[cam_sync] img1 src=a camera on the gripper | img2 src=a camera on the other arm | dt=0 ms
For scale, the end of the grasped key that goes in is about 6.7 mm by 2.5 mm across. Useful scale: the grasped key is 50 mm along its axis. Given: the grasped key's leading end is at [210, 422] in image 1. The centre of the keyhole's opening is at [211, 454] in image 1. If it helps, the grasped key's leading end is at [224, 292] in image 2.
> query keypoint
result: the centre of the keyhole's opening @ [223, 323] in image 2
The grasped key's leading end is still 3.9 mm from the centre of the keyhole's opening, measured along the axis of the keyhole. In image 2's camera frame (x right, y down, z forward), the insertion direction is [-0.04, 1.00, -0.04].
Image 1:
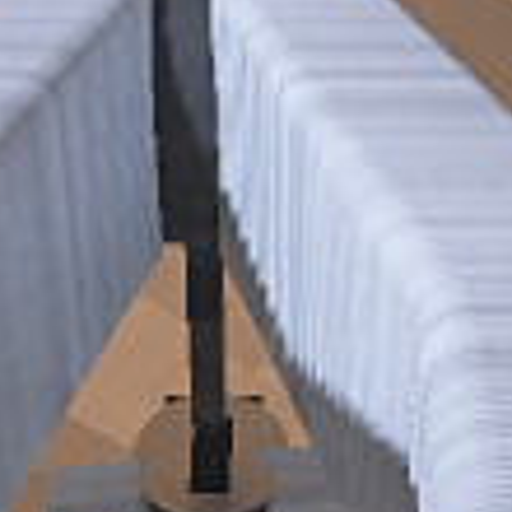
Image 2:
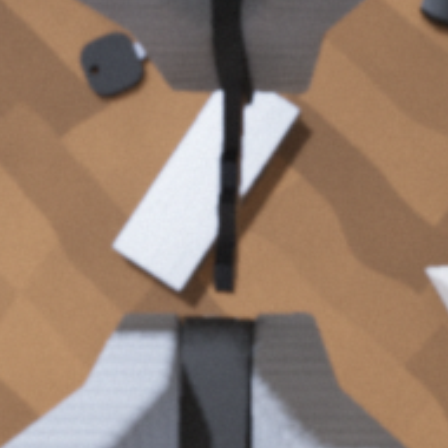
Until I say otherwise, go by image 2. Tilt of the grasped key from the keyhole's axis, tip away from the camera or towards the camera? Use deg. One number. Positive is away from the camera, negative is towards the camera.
0

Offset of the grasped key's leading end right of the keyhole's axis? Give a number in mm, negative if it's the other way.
0.0
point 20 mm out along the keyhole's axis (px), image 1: [204, 277]
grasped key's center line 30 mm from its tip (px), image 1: [198, 132]
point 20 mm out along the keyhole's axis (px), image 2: [230, 167]
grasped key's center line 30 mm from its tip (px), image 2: [235, 60]
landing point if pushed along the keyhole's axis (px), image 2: [223, 323]
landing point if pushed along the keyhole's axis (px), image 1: [211, 454]
